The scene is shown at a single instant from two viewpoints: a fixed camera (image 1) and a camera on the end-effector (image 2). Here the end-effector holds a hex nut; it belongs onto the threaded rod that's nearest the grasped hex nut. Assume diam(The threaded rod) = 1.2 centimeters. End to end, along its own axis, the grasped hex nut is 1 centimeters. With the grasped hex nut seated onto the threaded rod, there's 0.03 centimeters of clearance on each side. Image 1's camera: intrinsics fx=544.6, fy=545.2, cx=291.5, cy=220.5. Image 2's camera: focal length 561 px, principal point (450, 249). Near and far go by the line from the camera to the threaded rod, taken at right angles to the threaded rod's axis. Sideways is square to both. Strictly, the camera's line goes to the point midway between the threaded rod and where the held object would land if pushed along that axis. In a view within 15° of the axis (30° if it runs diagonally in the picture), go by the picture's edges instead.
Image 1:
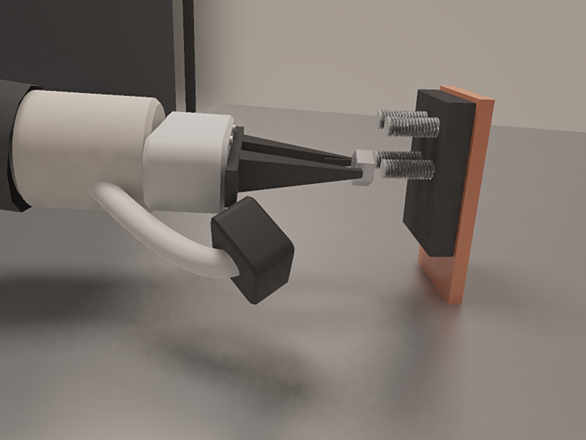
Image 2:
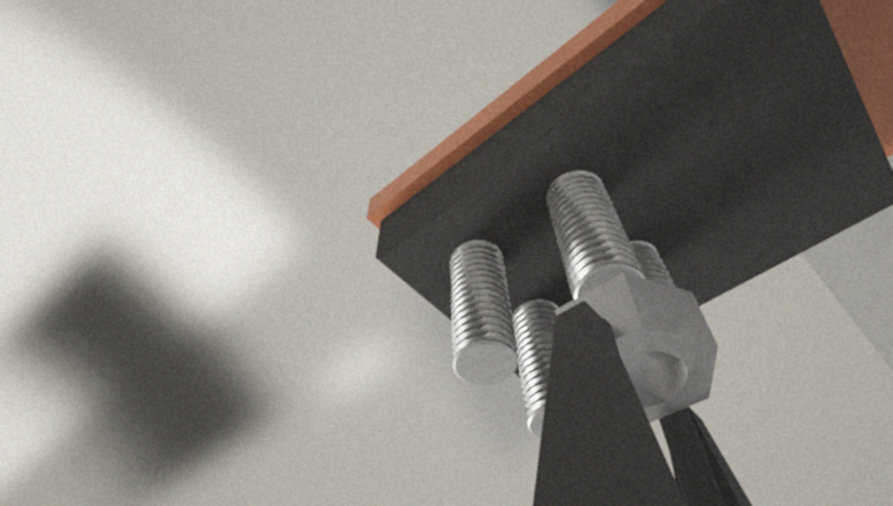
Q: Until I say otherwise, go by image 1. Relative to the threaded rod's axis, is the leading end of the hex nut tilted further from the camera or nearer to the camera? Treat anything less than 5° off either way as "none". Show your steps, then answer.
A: If it were straight, the hex nut would be seen about 77° from end-on
It's seen about 78° from end-on
Its tail end leans 78 - 77 = 1° further from the camera, so its leading end points nearer to the camera
So: none
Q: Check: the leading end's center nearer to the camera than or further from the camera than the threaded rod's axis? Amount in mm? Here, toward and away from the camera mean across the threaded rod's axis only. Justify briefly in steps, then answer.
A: Image 1: leading end at (370, 168), threaded rod at (382, 168)
Image 2: leading end at (622, 325), threaded rod at (610, 294)
Let g be the gap along the axis, d the offset away from image 1's camera, and s the offset downward in image 1
s ≈ 0.0 mm
In image 1 it looks 6.9 mm out along the axis: 0.97 g + 0.24 d = 6.9
In image 2 it looks 0.0 mm across the axis (right is positive): 0.52 d + 0.85 s = 0.0
Solving: g = 7.1 mm, d = 0.0 mm
So: 0.0 mm
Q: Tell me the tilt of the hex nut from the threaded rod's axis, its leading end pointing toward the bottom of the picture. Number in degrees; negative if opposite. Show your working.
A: Leading end at (370, 168)
10 mm back along its center line: (354, 167)
If it were straight, that would be at (354, 168)
The difference has a component of 0.7 px toward the top of the picture
At about 1.68 px/mm, that's 0.7 / 1.68 = 0.4 mm
Its tail end leans asin(0.4 / 10) = 2° that way, so its leading end points toward the bottom of the picture
So: 2
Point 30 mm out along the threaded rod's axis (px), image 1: (332, 168)
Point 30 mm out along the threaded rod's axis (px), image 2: (673, 464)
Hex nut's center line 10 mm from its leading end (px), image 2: (639, 380)
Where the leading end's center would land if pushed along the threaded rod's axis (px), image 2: (610, 294)
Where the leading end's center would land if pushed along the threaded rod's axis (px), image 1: (382, 168)
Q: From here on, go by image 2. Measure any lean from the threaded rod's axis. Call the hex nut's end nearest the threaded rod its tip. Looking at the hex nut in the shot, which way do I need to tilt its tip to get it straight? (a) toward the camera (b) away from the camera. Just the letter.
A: b
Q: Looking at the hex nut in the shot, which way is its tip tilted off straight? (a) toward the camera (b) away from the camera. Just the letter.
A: a
